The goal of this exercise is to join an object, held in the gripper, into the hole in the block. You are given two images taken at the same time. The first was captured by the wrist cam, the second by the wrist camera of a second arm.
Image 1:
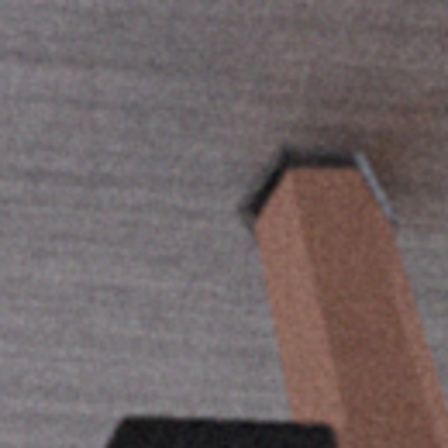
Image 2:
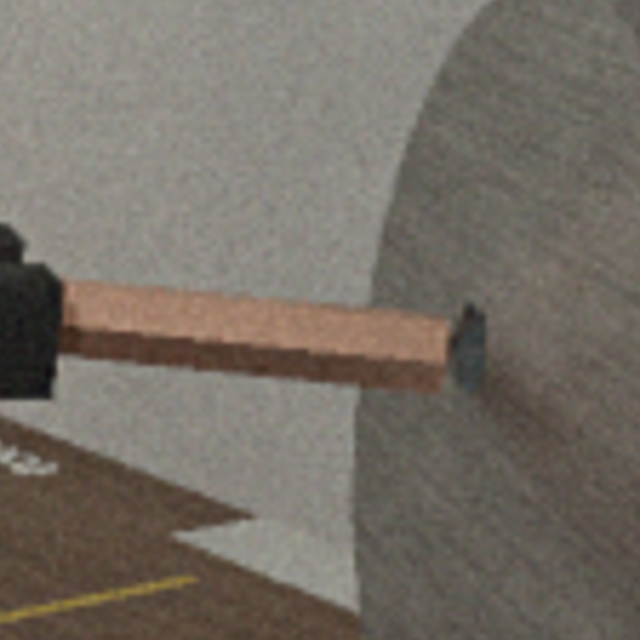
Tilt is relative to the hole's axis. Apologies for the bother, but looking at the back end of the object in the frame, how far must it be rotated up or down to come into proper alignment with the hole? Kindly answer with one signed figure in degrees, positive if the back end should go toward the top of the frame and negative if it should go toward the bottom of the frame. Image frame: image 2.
-3°

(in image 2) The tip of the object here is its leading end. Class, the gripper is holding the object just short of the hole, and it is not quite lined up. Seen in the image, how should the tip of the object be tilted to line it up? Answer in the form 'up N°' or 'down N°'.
up 3°

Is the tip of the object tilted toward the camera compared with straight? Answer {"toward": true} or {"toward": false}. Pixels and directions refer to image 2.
{"toward": true}
